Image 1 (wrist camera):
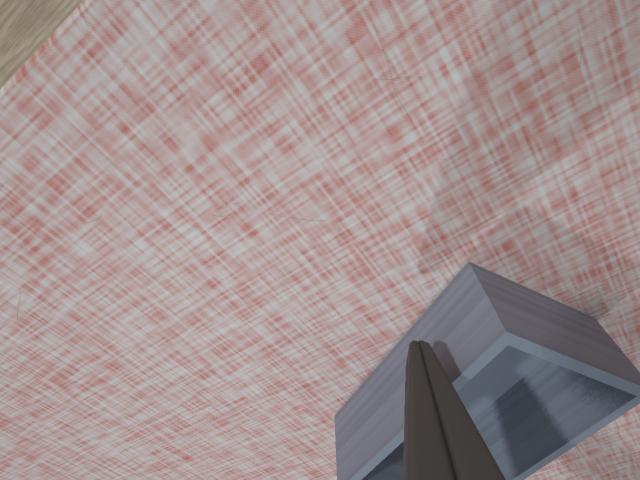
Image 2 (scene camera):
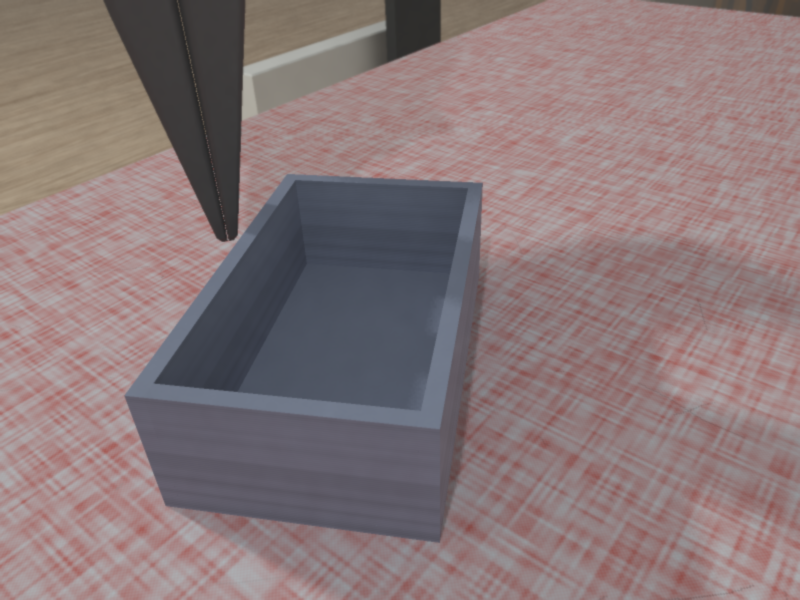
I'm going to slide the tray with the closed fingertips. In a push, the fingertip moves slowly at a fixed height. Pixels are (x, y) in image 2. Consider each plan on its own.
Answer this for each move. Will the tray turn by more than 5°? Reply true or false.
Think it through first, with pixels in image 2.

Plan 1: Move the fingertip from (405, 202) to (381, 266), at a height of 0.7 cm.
Center of mass: (348, 332)
The line of the push goes through the center of mass.
That leaves almost no lever to turn it.
Answer: false

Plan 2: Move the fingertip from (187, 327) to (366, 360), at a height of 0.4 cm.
Center of mass: (348, 332)
The line of the push goes through the center of mass.
That leaves almost no lever to turn it.
Answer: false

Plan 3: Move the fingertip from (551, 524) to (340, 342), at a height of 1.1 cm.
Center of mass: (348, 332)
Looking along the push, its line passes 0.3 cm left of the center of mass.
The fingertip meets that side 42° from head-on, so it slides along it, and the force ends up left of the center of mass.
That turns it clockwise.
Answer: true
